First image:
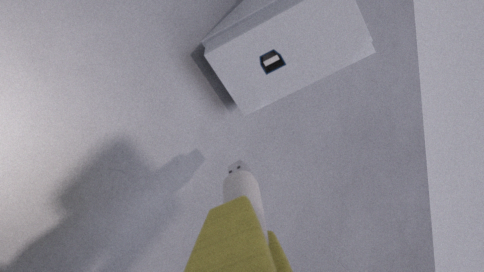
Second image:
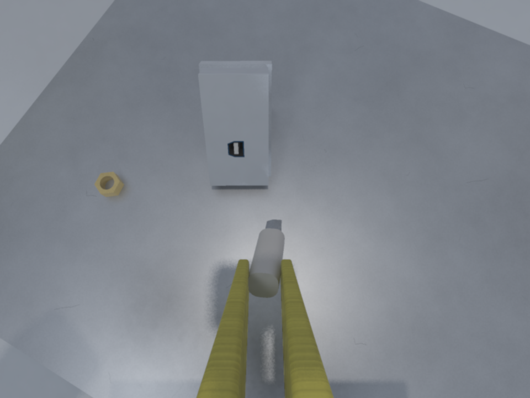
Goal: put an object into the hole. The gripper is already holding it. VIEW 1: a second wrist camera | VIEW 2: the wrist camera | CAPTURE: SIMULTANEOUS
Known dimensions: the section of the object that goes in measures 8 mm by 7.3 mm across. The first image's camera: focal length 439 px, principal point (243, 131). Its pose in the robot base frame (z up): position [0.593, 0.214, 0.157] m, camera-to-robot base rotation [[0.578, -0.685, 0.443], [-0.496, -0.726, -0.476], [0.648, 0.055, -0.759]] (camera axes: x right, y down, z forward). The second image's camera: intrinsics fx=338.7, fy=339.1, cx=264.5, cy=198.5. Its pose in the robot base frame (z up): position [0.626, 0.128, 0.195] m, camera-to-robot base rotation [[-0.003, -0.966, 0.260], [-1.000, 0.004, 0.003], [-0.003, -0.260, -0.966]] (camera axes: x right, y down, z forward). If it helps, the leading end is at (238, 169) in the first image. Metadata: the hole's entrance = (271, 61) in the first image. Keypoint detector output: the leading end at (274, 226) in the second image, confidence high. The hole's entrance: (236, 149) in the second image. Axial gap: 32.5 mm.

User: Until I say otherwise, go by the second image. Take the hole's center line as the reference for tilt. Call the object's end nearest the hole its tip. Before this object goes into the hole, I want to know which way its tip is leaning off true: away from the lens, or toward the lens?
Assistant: Away from the lens
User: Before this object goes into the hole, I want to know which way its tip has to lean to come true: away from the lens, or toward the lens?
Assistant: Toward the lens
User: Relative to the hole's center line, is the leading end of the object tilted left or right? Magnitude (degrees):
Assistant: Right, 7.3 degrees
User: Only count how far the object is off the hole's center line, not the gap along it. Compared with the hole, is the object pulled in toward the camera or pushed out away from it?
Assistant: Pushed out
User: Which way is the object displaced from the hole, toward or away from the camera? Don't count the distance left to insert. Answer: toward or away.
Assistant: away
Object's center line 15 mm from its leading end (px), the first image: (241, 189)
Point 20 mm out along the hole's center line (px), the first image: (274, 83)
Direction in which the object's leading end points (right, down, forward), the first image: [-0.06, -0.39, 0.92]
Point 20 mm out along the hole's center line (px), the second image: (233, 166)
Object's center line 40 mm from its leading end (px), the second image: (264, 276)
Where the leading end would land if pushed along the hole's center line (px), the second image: (272, 191)
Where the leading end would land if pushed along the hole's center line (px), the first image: (239, 124)
